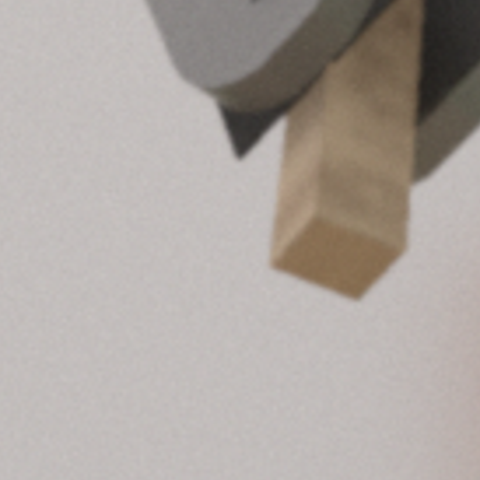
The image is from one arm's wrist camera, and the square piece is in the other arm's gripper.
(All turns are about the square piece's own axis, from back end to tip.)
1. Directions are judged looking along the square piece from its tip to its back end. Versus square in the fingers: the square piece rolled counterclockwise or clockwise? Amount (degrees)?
Counterclockwise, 18 degrees
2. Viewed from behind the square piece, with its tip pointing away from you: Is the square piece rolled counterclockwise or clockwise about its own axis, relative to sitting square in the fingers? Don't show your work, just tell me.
Clockwise
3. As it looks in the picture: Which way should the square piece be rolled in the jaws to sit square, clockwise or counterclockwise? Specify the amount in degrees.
Clockwise, 18 degrees
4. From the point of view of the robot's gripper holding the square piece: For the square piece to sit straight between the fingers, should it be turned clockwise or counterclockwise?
Counterclockwise
